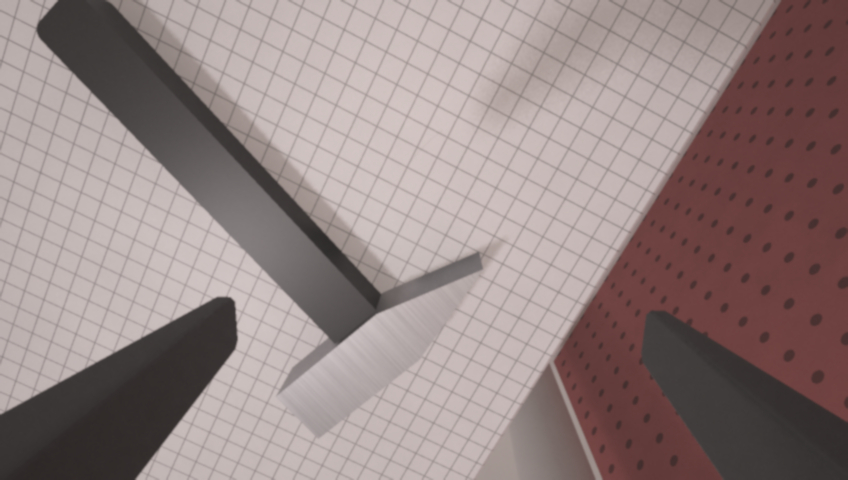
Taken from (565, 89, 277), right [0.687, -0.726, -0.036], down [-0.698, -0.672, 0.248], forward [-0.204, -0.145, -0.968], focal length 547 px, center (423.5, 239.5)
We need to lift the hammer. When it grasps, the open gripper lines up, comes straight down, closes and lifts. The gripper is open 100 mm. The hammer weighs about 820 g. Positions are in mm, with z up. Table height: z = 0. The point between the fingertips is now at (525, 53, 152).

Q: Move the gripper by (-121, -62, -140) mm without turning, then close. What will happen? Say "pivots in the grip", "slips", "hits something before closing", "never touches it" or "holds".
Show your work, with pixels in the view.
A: Open fingertips: (281, 439) and (460, 447)
Their height above the table: 12 mm
Way in: clear.
Between the pads: nothing. They close 8 mm to the side of it.
Answer: never touches it

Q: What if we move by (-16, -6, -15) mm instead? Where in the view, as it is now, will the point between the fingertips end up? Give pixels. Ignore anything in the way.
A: (415, 358)

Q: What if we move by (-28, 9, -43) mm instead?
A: (360, 312)
